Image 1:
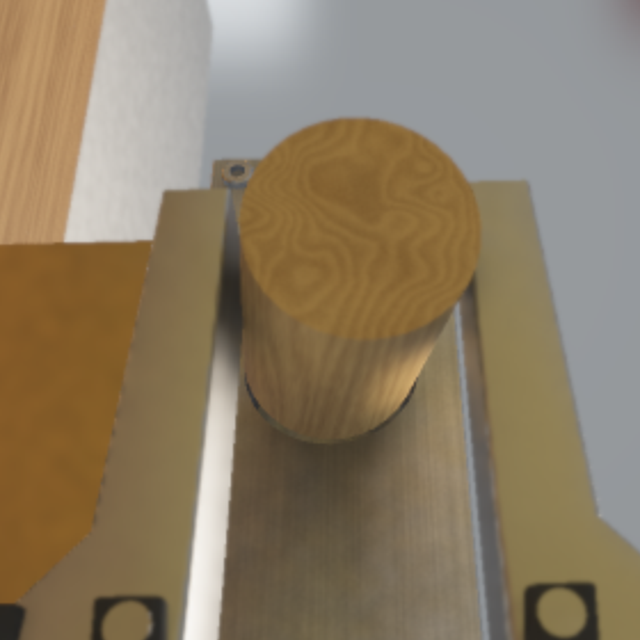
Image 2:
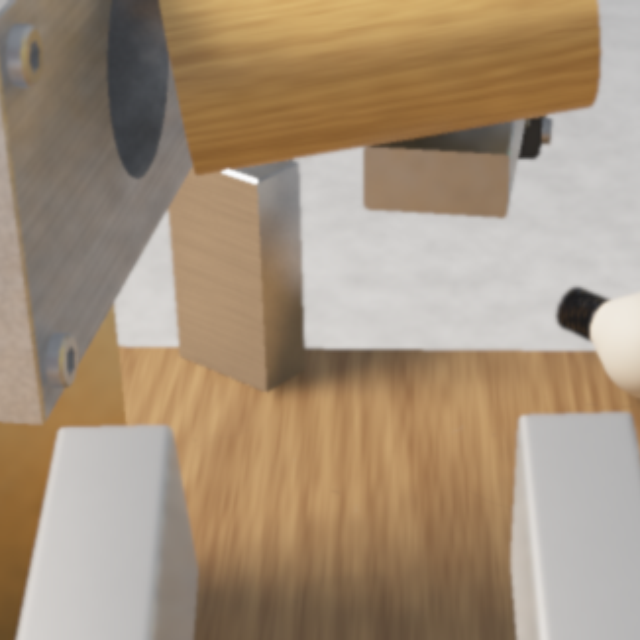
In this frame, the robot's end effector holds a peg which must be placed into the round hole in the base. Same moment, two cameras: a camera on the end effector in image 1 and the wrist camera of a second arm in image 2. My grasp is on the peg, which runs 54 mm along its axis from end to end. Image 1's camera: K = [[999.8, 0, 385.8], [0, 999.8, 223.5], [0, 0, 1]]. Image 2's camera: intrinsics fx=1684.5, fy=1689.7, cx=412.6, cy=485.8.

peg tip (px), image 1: (330, 352)
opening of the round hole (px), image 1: (331, 365)
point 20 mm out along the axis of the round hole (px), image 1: (325, 297)
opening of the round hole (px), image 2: (140, 62)
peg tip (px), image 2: (174, 62)
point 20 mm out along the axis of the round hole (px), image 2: (289, 70)
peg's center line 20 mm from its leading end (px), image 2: (324, 37)
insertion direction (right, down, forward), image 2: [-0.99, -0.08, 0.09]
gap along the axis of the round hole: 4.6 mm
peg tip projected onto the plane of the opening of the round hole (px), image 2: (140, 61)
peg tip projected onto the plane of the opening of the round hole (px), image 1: (331, 366)
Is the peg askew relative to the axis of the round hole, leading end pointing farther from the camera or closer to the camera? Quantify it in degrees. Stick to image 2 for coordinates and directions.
12° closer
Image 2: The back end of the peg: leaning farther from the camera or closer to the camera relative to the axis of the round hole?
farther
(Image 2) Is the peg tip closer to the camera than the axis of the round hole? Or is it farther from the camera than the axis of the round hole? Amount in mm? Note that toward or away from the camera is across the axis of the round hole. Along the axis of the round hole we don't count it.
0.3 mm farther
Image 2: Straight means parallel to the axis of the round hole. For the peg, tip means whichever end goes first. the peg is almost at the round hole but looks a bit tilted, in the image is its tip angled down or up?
its tip is angled down.
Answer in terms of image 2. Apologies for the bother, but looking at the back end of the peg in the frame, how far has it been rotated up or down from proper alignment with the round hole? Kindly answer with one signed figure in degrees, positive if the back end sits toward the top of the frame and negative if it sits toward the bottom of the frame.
+12°
